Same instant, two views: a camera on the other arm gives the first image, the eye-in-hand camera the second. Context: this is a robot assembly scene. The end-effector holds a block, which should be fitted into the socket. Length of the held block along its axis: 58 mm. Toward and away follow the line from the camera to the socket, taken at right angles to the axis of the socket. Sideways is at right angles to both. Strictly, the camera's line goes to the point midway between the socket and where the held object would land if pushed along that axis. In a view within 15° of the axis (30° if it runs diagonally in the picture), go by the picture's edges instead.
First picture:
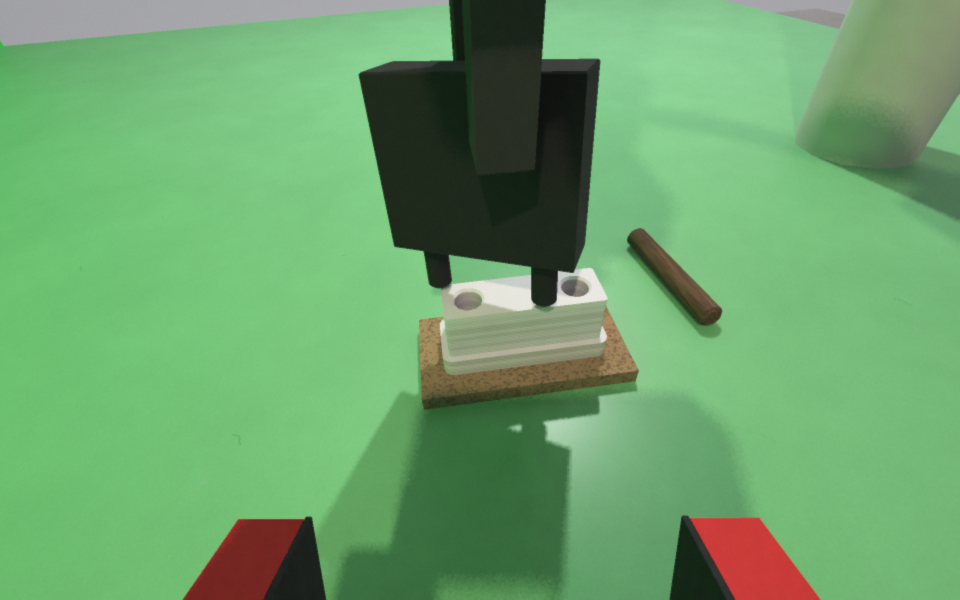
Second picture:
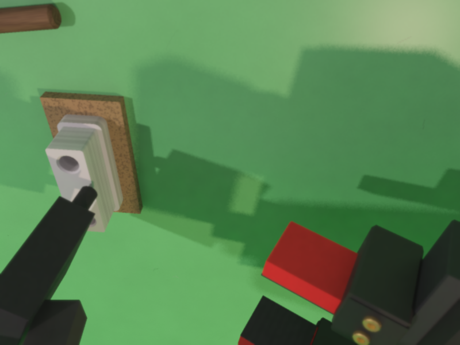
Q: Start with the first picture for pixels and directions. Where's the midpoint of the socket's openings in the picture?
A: (521, 292)
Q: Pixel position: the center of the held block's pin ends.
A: (490, 291)
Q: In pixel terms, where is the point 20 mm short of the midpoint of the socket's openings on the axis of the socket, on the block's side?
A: (523, 234)
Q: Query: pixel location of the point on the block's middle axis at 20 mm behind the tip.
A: (486, 228)
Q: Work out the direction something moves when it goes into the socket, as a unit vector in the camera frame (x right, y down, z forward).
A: [0.05, 0.74, 0.67]
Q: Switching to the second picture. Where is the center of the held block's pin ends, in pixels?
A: (80, 212)
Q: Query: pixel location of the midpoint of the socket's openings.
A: (77, 194)
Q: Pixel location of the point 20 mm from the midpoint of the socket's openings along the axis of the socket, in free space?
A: (57, 229)
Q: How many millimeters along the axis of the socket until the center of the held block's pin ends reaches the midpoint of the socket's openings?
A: 2 mm
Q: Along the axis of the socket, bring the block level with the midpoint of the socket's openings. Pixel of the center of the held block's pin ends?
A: (82, 209)
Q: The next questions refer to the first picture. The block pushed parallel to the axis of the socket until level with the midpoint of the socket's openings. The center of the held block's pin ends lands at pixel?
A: (490, 295)
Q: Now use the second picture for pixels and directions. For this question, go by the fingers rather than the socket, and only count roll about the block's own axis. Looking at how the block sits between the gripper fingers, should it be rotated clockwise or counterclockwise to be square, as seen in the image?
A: Counterclockwise
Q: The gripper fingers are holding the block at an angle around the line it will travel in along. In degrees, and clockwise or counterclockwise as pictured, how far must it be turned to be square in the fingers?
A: 28.3 degrees, counterclockwise
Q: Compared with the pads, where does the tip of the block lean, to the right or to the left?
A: right
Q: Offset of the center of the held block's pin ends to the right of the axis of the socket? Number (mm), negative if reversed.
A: 5
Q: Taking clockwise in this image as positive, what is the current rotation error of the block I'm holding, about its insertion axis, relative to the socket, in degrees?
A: +28.3°
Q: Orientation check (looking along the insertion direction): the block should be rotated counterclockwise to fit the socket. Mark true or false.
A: True
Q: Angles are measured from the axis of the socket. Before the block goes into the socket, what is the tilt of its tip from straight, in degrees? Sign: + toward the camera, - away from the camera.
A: +3.3°
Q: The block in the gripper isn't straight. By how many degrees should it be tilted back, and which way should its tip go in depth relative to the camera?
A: 3.3°, tip away from the camera
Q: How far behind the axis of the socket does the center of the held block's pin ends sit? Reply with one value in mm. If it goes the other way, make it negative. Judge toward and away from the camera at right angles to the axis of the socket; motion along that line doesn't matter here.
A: 8
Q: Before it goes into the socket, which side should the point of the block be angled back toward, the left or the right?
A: It should be angled back toward the left.
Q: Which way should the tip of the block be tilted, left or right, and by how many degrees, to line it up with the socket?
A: Left, 4.8 degrees
